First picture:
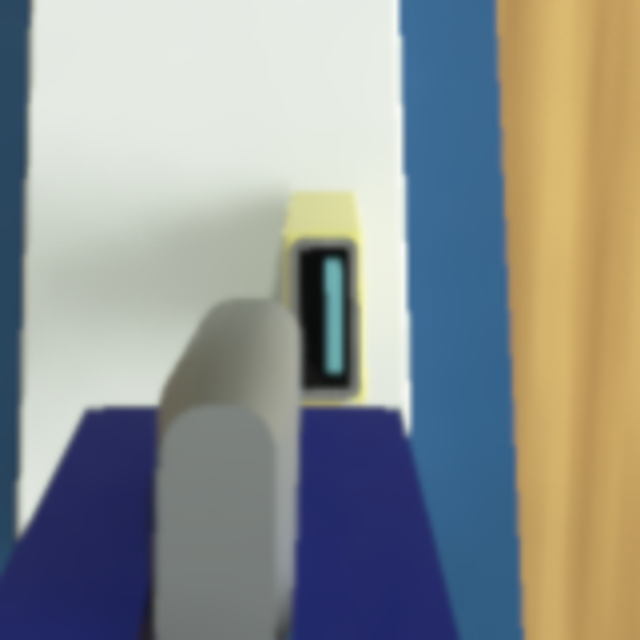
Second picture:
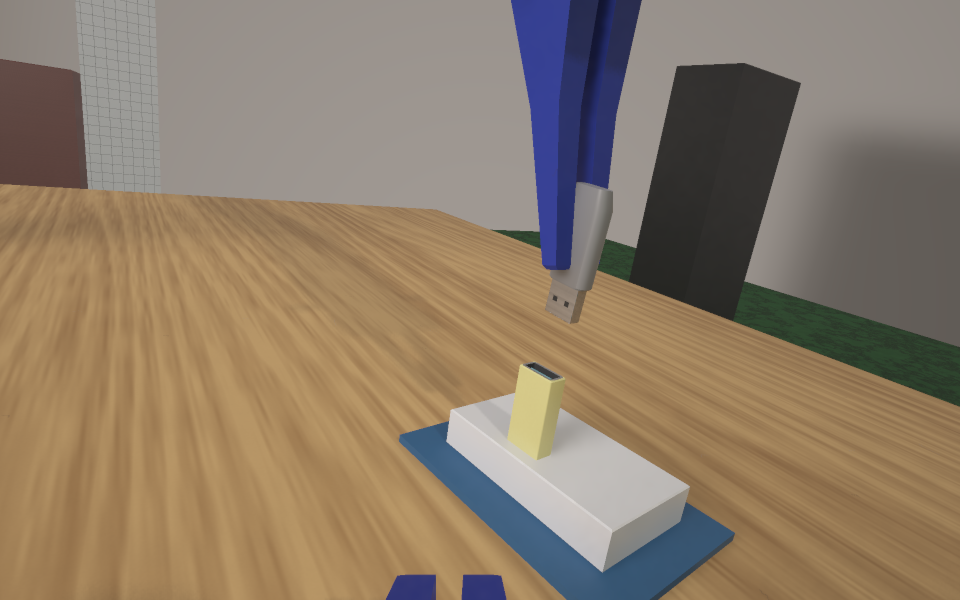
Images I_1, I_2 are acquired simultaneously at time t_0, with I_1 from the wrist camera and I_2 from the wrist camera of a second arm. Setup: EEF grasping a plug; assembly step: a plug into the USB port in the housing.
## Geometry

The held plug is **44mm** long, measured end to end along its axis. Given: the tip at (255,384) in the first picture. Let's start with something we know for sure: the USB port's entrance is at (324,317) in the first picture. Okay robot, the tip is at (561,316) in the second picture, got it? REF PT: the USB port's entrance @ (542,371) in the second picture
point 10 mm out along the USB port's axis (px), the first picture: (324,343)
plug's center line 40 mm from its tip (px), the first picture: (222,518)
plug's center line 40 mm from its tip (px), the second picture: (591,199)
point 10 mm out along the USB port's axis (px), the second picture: (547,343)
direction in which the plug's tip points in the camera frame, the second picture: [-0.18, 0.92, 0.34]
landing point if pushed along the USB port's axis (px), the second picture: (551,367)
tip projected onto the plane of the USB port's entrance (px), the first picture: (264,331)
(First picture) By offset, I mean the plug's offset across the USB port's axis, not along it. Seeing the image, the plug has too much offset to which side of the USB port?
The left
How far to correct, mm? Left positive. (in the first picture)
-5.6 mm
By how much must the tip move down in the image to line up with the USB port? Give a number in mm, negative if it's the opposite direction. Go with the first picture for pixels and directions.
-1.1
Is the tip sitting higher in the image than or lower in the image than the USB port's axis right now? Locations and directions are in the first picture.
lower
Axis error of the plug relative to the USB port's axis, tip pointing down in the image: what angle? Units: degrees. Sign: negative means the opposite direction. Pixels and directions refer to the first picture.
5
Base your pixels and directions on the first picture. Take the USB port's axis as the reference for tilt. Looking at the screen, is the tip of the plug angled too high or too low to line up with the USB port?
Too low
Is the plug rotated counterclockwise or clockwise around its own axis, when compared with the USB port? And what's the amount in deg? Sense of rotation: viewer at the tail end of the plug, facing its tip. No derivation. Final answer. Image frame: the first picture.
clockwise, 1°
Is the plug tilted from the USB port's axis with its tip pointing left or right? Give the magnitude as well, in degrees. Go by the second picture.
left, 3°
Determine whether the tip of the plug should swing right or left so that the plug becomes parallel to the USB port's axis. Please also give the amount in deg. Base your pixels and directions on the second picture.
right, 3°
